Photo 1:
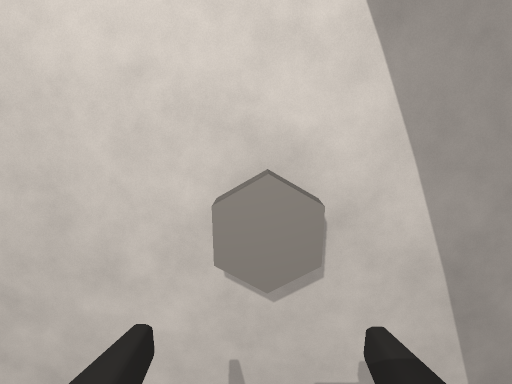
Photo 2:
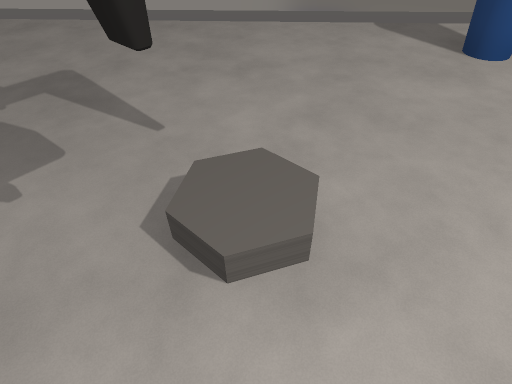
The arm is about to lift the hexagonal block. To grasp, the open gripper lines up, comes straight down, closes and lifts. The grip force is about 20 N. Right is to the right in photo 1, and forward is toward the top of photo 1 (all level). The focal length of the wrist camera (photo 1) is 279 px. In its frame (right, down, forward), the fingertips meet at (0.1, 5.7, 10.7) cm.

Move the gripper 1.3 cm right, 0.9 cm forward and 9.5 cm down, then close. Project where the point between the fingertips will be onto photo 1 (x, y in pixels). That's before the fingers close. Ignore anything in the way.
(277, 229)

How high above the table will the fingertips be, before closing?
0.7 cm

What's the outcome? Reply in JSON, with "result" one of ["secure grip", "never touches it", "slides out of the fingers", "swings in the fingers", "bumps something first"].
{"result": "bumps something first"}

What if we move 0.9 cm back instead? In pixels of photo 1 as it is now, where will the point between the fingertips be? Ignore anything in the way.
(258, 360)

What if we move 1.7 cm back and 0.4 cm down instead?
(258, 369)

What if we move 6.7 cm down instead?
(259, 259)

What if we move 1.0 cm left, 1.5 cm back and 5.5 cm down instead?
(241, 292)
